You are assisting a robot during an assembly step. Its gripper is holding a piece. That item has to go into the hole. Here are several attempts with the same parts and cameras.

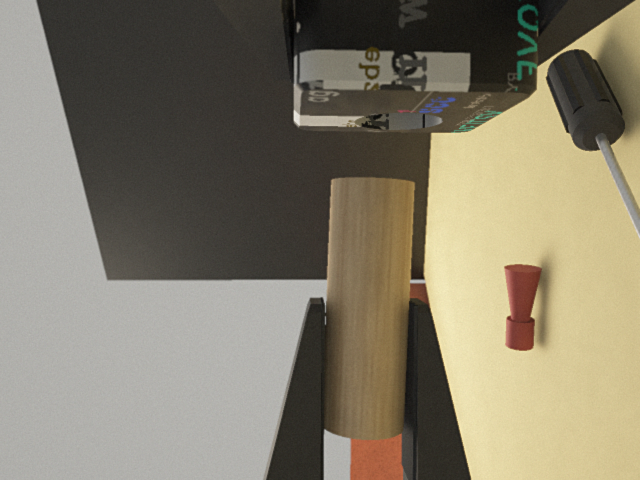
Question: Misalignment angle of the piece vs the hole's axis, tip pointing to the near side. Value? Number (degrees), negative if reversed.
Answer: -1
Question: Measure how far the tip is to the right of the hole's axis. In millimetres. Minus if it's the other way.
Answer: -4.7
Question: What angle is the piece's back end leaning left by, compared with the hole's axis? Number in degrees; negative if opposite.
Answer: 2
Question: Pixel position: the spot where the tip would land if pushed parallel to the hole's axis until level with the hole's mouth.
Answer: (373, 125)

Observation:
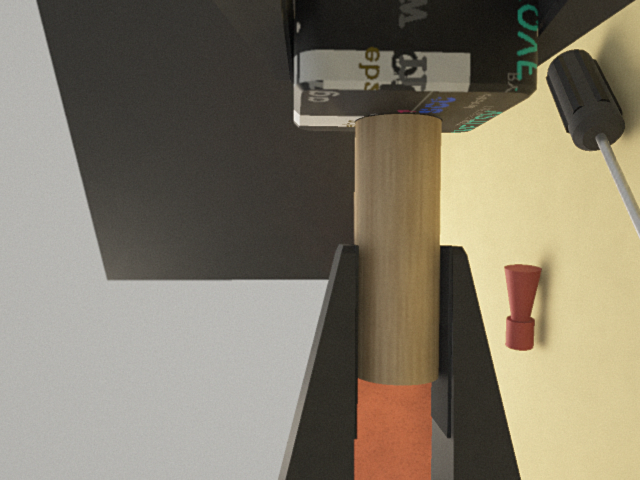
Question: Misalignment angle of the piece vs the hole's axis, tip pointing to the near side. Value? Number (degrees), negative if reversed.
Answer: 0
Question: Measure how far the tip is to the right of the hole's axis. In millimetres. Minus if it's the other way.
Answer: 0.0
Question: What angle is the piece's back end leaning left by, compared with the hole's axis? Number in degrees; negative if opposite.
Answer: 0
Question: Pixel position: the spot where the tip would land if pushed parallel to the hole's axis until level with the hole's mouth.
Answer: (398, 122)

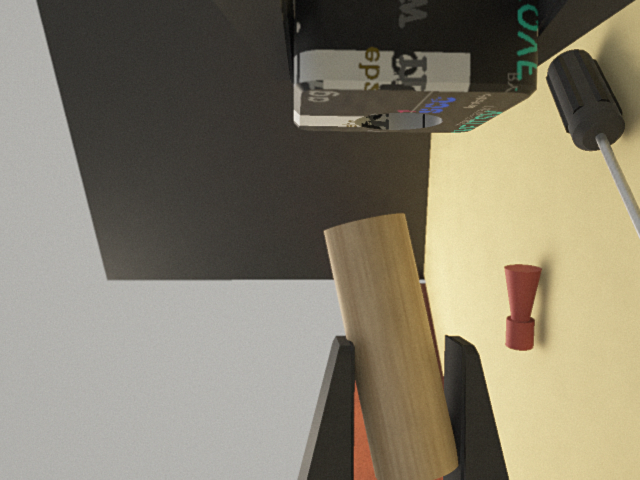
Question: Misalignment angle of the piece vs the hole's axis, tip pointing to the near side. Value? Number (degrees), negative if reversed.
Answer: -4
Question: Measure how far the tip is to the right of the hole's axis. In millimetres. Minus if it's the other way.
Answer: -6.2
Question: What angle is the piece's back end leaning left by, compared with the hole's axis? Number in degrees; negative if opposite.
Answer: -13
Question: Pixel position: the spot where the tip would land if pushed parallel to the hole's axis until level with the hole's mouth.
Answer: (365, 125)

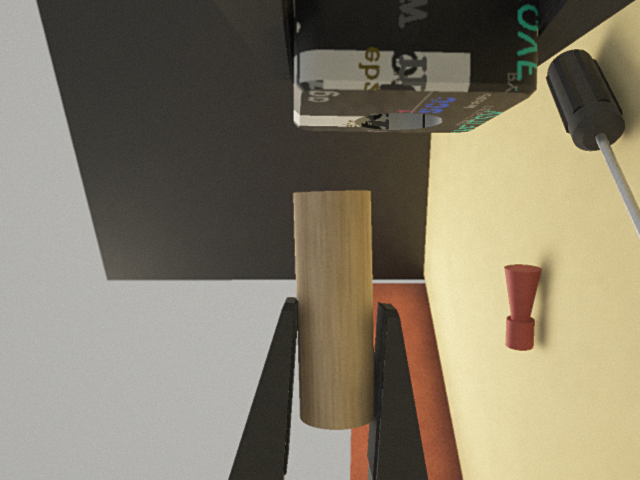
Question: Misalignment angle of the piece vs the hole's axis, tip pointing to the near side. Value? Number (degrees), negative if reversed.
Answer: 3
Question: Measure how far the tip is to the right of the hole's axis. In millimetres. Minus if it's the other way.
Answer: -12.8
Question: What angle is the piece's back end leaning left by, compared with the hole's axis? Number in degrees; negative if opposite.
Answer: -2
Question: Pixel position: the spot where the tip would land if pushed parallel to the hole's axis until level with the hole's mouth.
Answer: (332, 132)

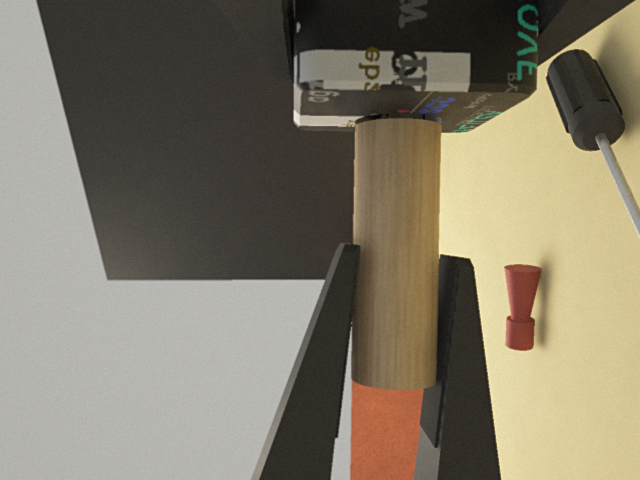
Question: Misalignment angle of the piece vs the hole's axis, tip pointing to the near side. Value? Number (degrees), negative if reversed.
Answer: 0
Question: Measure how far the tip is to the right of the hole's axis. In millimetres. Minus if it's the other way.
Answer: 0.0
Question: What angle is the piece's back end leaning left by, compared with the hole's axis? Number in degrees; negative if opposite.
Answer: 0
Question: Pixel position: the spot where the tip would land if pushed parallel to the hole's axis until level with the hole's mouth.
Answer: (398, 122)

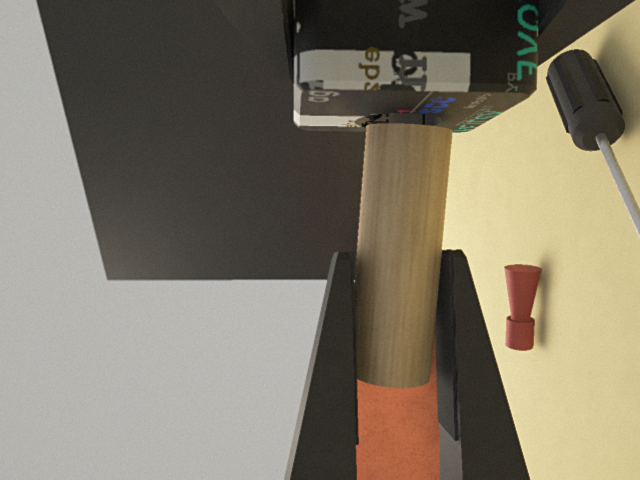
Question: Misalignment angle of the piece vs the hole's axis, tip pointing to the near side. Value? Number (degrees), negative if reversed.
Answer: 4
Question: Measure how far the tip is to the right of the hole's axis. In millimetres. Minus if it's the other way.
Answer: 2.1
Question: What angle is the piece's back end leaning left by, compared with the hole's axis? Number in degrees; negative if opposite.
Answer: 4
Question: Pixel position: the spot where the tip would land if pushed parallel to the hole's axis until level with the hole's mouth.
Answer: (409, 121)

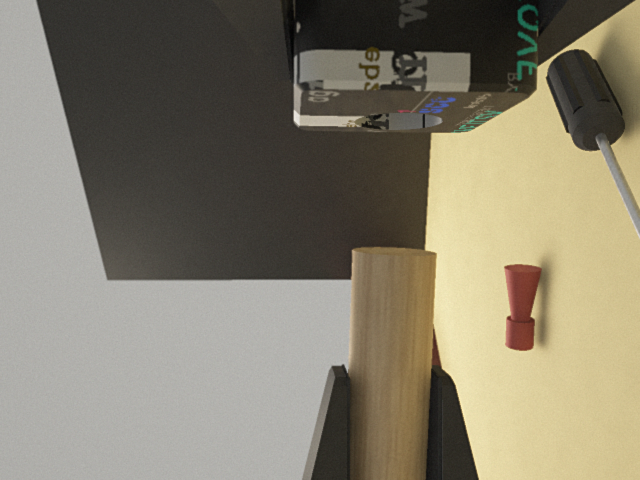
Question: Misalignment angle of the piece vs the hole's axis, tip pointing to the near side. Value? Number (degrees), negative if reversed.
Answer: 4
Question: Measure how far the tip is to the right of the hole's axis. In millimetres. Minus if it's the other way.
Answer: -0.4
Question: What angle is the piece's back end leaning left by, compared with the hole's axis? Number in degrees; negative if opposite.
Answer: 2
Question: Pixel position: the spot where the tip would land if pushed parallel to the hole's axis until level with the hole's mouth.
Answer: (395, 123)

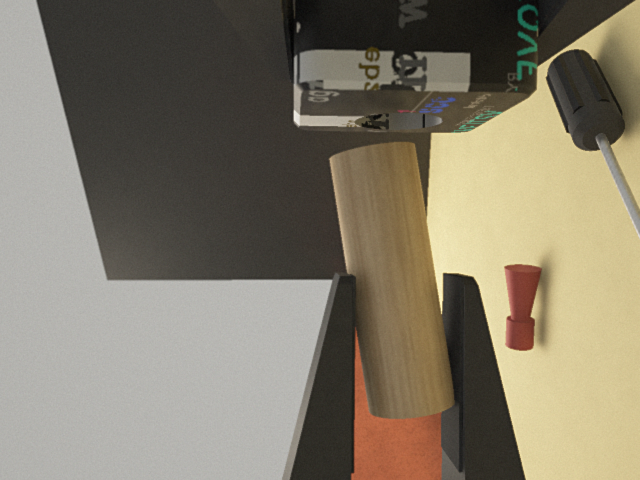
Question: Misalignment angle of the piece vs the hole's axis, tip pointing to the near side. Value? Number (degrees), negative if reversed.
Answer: -1
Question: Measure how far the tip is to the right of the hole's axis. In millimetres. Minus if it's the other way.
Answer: -4.8
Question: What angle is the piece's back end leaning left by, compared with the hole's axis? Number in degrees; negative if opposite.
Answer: -9
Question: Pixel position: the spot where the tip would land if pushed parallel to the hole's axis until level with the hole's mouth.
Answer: (372, 121)
